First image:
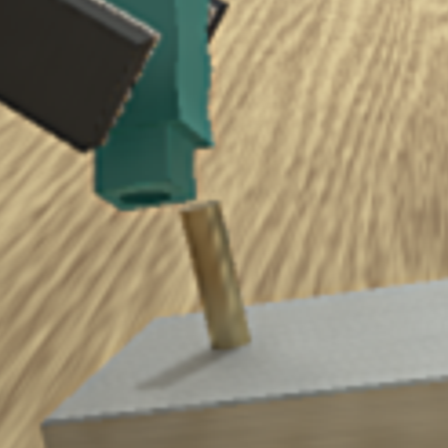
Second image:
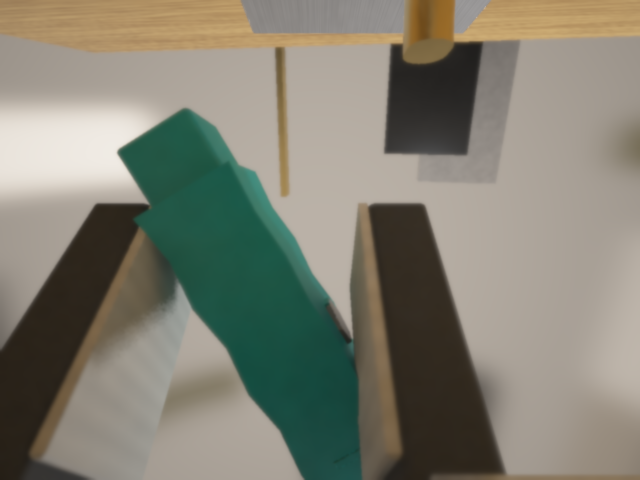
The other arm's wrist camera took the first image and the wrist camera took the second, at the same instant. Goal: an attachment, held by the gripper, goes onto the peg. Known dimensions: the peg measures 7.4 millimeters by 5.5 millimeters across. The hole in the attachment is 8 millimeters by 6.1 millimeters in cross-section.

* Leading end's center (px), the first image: [144, 197]
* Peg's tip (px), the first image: [199, 205]
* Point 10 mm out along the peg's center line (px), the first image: [186, 149]
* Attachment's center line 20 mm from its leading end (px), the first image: [143, 74]
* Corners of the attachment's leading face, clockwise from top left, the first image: [90, 193], [169, 181], [197, 201], [121, 213]
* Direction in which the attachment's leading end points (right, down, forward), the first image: [0.01, 0.97, -0.25]
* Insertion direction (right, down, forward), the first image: [0.23, 0.95, 0.23]
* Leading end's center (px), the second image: [170, 137]
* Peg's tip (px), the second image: [427, 52]
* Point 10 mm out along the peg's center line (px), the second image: [424, 134]
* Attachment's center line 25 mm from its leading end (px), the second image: [263, 286]
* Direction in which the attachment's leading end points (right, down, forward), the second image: [-0.51, -0.86, -0.11]
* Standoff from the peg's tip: 9 mm
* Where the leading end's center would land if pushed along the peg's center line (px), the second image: [167, 67]
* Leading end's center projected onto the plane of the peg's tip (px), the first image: [159, 257]
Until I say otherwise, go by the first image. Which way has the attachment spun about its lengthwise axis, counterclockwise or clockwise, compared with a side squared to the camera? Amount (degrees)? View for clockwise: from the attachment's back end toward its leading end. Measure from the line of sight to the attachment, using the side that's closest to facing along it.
24 degrees clockwise
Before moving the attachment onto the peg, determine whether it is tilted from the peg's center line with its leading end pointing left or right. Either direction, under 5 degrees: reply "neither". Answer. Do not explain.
Left
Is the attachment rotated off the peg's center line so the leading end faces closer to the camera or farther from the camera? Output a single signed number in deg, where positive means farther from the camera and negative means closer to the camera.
-28
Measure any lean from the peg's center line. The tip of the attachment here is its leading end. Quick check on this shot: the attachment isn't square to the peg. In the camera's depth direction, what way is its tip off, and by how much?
Toward the camera, 28°
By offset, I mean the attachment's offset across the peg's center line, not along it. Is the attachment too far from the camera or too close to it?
Too close to the camera, by 34 mm.
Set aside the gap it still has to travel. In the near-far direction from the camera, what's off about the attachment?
It's too near the camera.
